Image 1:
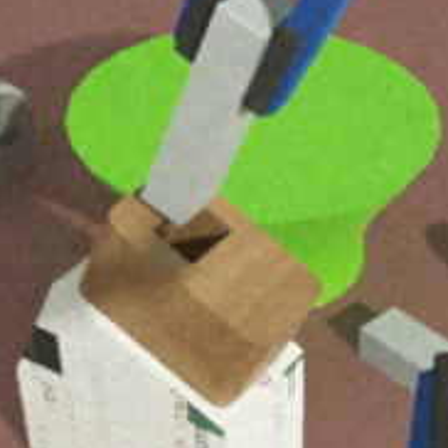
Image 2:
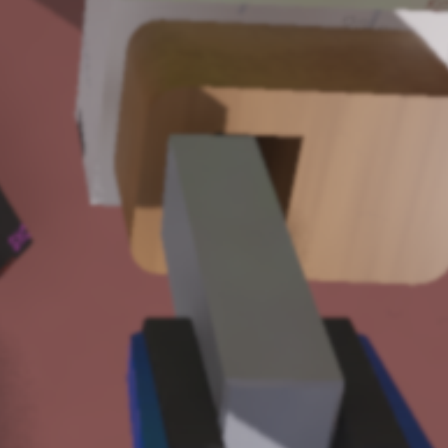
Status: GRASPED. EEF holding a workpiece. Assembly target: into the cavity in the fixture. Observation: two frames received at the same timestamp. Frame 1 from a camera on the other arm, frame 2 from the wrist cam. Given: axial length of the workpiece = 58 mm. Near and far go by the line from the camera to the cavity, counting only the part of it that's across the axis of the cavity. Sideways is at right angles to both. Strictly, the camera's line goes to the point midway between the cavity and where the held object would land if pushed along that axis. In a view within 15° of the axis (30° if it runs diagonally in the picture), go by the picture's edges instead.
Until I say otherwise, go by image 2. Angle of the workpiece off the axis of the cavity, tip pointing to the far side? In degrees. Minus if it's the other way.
1
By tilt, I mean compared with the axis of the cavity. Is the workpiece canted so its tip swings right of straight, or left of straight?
Right
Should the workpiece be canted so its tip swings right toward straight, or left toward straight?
Left
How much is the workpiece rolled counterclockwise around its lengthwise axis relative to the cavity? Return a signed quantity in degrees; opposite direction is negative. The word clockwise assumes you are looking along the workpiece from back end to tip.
3
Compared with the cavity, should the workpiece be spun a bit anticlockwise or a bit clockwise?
clockwise
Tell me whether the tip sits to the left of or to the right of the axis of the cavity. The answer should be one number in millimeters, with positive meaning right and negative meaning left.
-5.4
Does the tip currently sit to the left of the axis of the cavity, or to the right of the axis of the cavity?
left
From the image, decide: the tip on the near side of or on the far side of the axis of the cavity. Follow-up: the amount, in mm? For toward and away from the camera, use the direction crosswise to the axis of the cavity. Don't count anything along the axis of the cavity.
4.8 mm to the near side
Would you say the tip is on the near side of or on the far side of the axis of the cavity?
near side
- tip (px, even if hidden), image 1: [178, 197]
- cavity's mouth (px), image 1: [193, 230]
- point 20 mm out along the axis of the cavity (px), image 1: [222, 175]
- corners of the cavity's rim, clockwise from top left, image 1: [151, 230], [193, 196], [233, 231], [193, 265]
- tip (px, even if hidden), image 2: [205, 184]
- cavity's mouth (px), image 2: [250, 187]
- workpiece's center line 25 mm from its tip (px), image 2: [229, 275]
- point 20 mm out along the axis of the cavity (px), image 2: [279, 257]
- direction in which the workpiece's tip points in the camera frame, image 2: [0.04, -0.55, 0.84]
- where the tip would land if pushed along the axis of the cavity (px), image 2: [201, 173]
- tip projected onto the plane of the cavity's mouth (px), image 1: [174, 206]
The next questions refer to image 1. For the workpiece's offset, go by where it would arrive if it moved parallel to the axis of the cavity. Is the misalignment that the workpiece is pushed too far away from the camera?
Yes
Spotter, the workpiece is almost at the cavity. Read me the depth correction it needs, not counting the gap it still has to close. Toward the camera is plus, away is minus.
+3.9 mm
